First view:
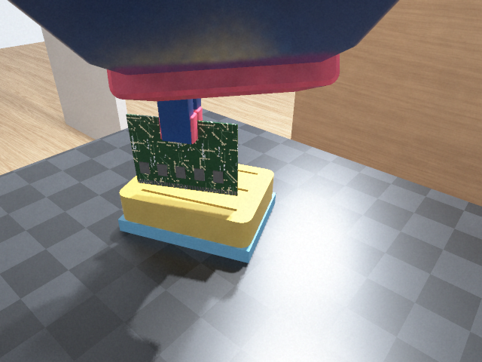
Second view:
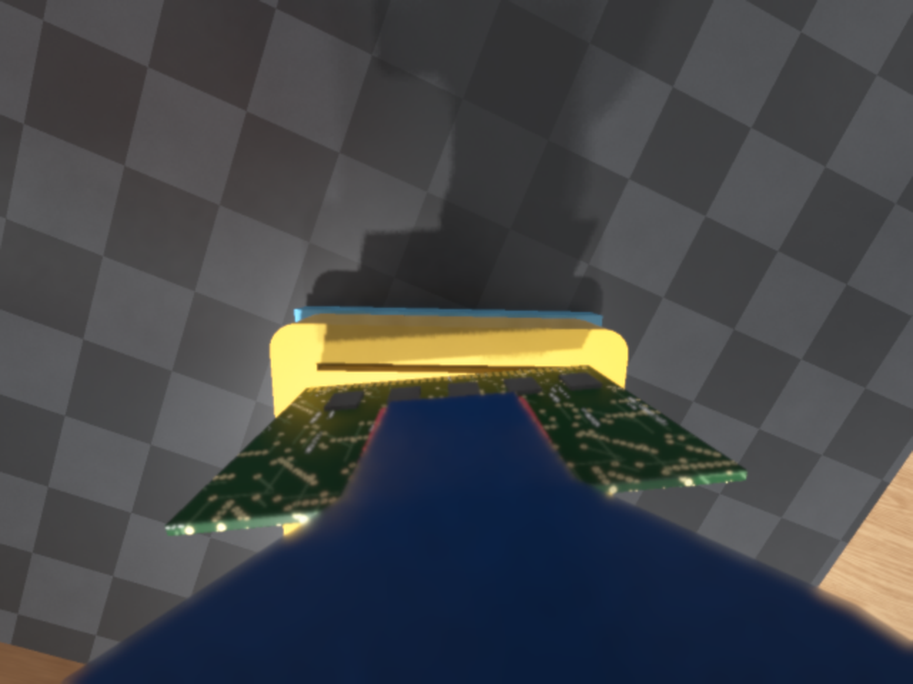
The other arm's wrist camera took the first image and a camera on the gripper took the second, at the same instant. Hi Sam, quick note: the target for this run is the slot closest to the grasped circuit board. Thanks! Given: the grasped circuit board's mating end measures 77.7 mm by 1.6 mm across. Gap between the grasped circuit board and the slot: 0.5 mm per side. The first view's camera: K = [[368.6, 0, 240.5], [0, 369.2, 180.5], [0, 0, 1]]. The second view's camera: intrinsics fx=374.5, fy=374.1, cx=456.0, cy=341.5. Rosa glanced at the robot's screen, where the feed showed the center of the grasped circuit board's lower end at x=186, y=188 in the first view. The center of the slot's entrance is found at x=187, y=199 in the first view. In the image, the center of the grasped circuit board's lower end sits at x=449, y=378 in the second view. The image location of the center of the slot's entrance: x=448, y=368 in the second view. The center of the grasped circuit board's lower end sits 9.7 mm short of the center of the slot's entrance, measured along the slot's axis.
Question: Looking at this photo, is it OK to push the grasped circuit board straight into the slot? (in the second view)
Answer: No. Twist the grasped circuit board 5° clockwise, as seen from its rear end. Then guide it straight in.
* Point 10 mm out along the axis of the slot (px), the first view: x=186, y=188
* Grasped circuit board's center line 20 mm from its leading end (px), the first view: x=184, y=165
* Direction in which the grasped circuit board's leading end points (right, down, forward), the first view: [0.00, 0.85, 0.53]
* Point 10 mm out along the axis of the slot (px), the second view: x=449, y=378
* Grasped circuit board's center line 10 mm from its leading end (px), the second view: x=451, y=390
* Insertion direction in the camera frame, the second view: [-0.04, -0.20, 0.98]
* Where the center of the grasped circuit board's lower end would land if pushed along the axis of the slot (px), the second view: x=449, y=368
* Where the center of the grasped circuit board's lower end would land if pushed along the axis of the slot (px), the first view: x=187, y=199
